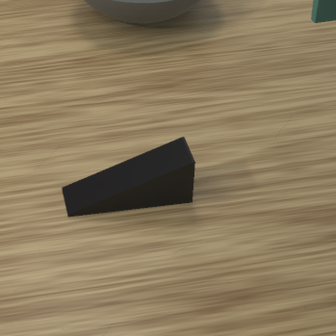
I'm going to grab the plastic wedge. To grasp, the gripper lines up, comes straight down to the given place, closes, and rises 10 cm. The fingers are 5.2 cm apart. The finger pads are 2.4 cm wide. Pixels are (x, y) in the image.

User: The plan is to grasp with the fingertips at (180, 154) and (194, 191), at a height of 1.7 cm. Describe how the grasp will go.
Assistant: It's held firmly, and lifts cleanly.
